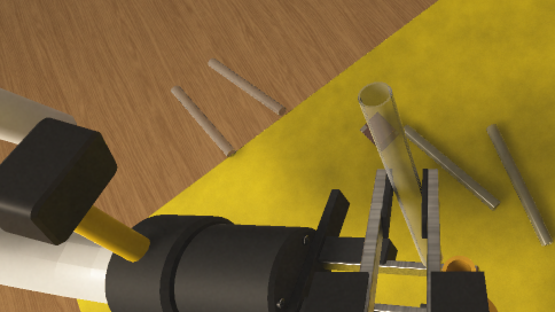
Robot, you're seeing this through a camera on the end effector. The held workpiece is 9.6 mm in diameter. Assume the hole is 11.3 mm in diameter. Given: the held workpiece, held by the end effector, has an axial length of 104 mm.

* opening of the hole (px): (458, 271)
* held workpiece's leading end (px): (432, 257)
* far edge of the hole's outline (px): (454, 260)
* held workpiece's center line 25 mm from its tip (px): (422, 230)
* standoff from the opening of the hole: 8 mm
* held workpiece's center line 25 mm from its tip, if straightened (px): (421, 229)
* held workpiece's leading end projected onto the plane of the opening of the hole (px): (435, 265)

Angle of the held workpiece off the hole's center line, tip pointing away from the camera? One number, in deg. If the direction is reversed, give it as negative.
2

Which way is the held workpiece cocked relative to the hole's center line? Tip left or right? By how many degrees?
1° left

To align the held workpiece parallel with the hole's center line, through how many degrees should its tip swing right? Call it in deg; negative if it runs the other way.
1

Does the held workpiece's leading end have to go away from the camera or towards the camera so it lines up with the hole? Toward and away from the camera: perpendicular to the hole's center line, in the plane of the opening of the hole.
towards

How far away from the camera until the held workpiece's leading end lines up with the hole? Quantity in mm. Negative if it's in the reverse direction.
-6
